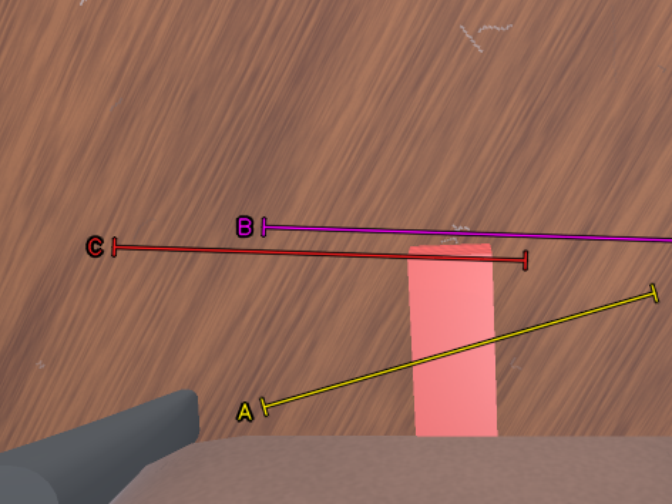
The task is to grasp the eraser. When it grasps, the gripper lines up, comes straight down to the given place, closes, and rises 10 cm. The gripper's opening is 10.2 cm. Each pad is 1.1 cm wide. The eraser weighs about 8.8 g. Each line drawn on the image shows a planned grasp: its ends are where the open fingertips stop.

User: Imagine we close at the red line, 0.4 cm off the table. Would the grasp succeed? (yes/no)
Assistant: no
